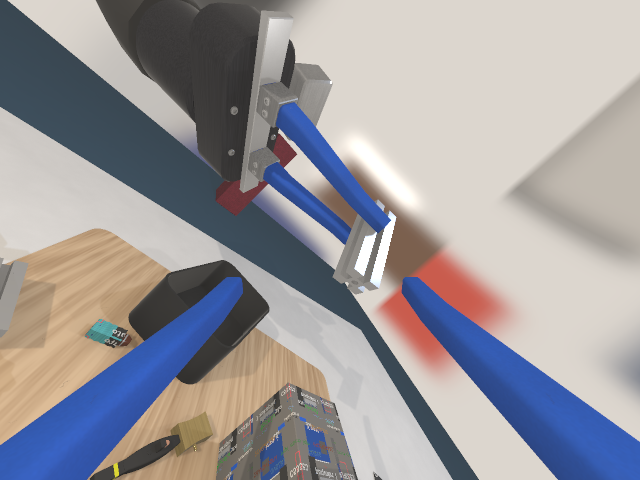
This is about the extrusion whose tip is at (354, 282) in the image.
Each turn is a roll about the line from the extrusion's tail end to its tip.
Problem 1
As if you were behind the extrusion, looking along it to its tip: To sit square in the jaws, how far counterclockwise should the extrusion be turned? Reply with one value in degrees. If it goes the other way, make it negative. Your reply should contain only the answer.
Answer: -14.2

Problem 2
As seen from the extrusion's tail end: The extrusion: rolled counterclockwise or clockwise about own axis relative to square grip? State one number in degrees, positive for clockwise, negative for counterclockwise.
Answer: -14.2

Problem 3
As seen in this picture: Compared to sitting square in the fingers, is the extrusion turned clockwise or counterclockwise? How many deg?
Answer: 14.2 degrees clockwise
